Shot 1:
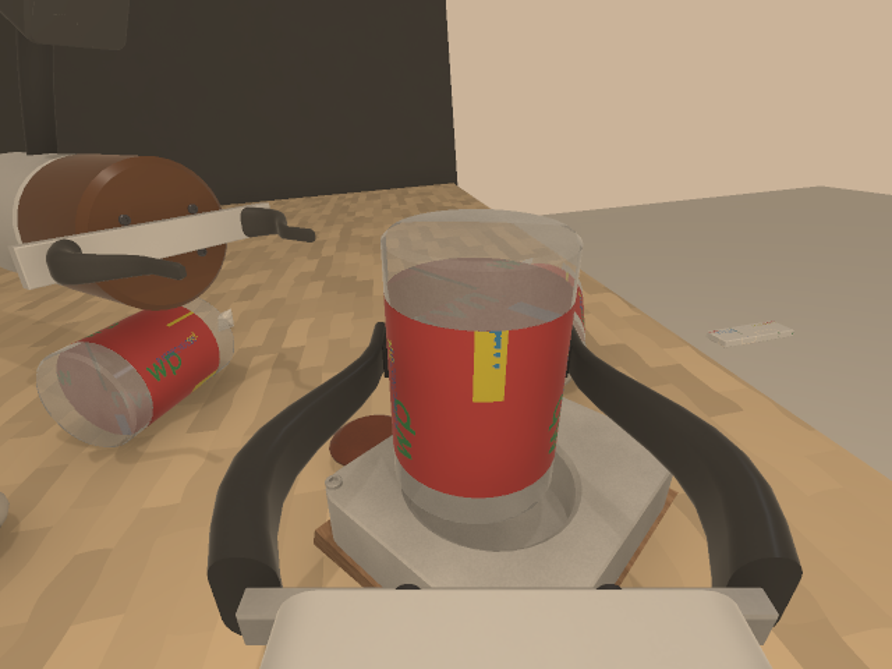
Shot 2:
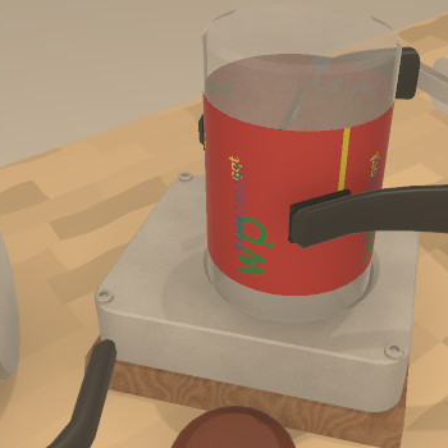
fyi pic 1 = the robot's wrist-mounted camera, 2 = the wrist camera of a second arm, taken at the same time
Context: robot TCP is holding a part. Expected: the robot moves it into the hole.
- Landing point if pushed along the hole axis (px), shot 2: [288, 271]
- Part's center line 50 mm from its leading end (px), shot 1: [476, 355]
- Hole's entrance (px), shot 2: [291, 258]
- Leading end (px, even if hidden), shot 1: [472, 465]
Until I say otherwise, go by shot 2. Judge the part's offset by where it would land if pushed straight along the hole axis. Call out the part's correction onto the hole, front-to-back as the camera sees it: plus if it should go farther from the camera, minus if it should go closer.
+8.0 mm
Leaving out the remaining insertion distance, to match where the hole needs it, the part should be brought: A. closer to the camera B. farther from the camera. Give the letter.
B
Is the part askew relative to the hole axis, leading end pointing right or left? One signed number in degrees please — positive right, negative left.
0
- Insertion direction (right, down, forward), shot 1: [0.00, 0.89, 0.46]
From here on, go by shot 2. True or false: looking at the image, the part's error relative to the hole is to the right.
False
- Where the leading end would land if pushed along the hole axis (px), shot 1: [472, 465]
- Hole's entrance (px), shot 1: [489, 474]
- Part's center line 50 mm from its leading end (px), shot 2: [294, 156]
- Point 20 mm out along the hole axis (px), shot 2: [293, 216]
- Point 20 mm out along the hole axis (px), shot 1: [492, 433]
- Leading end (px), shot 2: [288, 270]
